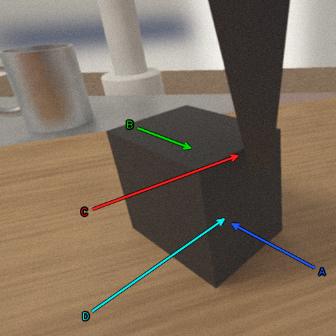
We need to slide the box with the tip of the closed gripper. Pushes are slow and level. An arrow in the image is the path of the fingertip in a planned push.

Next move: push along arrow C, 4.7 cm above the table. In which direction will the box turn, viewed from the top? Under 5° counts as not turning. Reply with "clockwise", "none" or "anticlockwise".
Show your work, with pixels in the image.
The push goes from [93, 208] to [237, 156].
In the image, it goes mostly right.
The center of mass is at [199, 183]. Projected to the push's height, it's at [195, 156].
The push's line passes below the center of mass.
Pushing right, below the center of mass, turns it counterclockwise.
Answer: anticlockwise
